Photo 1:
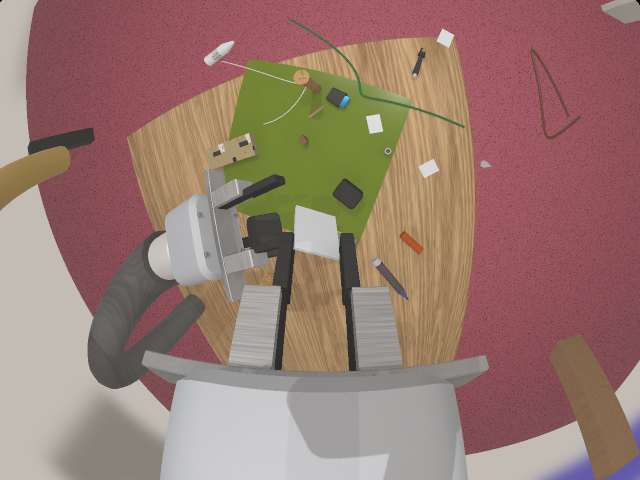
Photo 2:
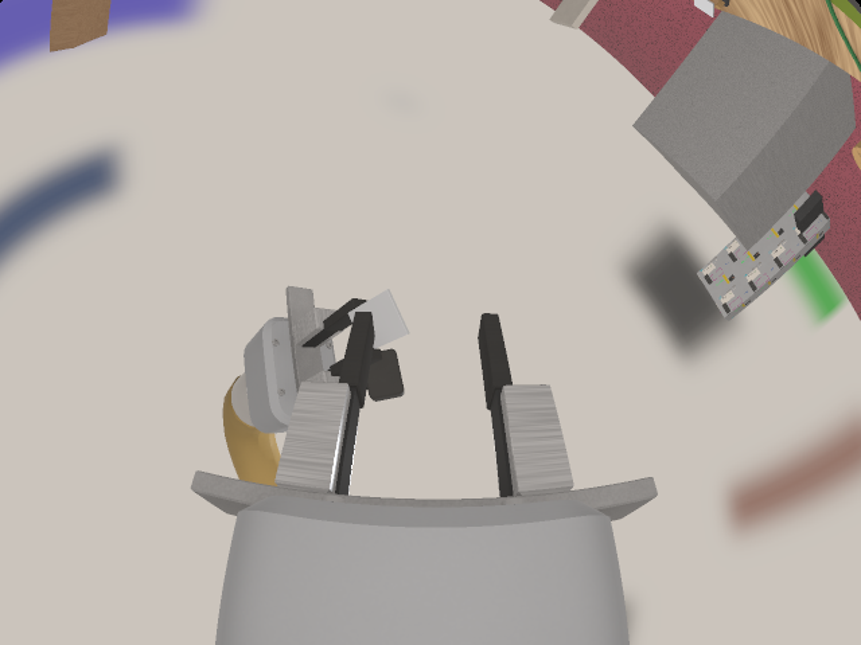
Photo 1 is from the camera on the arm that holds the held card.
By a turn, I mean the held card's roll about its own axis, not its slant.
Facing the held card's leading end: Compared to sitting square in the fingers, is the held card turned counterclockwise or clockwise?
counterclockwise
